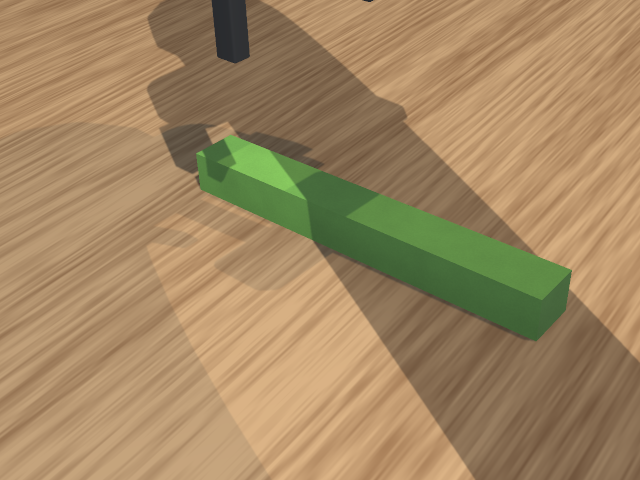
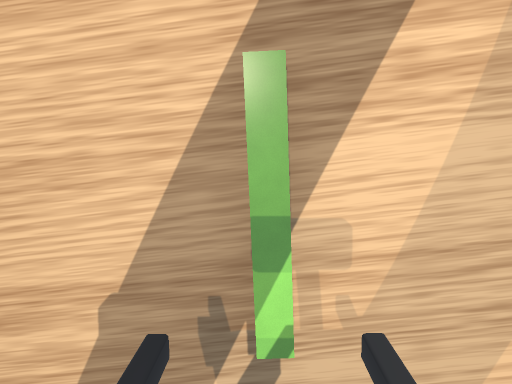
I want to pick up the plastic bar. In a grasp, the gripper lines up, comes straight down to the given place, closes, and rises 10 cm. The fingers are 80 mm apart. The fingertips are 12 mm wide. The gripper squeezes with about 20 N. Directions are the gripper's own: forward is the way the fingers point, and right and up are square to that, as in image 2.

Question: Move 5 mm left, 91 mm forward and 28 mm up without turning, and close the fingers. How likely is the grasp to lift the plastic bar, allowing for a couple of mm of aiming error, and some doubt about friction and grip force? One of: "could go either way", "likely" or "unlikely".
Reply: likely

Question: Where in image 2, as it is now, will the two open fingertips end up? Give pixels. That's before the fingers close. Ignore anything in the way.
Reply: [198, 226] and [314, 225]

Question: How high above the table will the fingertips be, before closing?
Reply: 11 mm

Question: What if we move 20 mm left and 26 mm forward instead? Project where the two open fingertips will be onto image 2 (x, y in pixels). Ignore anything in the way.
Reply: [145, 314] and [304, 313]

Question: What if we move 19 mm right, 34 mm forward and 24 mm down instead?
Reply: [225, 348] and [375, 347]

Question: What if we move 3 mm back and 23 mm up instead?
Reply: [164, 297] and [364, 296]

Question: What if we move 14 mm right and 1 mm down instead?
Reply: [201, 347] and [393, 346]

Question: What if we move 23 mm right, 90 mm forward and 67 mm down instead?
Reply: [241, 353] and [351, 353]

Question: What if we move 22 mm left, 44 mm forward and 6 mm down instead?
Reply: [154, 307] and [296, 306]
